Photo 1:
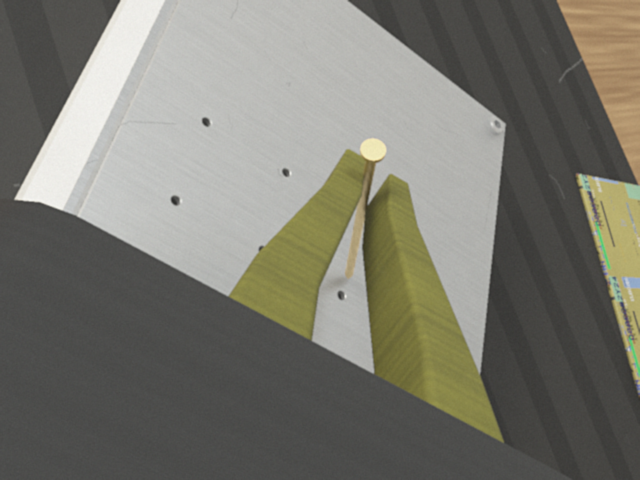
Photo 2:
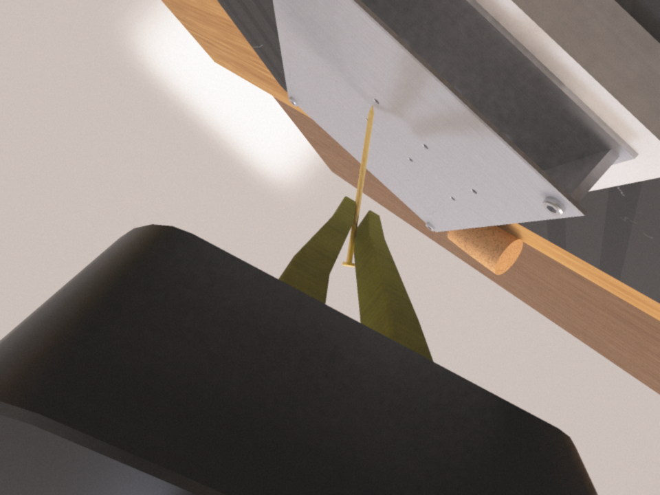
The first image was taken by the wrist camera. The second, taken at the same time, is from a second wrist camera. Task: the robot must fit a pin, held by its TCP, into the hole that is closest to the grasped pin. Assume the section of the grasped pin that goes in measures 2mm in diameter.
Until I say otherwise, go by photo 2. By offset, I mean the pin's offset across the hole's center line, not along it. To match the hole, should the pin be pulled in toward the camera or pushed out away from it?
Pulled in

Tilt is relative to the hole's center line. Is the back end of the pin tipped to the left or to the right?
right

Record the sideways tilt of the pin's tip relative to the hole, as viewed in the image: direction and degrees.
Left, 31°

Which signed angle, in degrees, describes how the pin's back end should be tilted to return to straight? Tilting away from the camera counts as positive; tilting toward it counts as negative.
+13°
